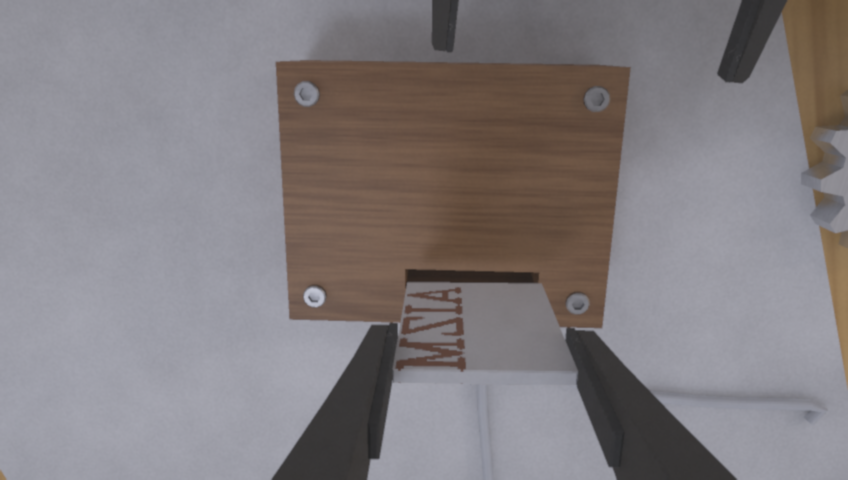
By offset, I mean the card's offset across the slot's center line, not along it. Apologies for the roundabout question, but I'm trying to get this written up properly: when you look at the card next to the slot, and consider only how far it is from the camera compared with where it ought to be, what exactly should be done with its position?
Move it farther from the camera
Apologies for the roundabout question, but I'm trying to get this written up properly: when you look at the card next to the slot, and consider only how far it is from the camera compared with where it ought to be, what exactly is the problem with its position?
It's too close to the camera
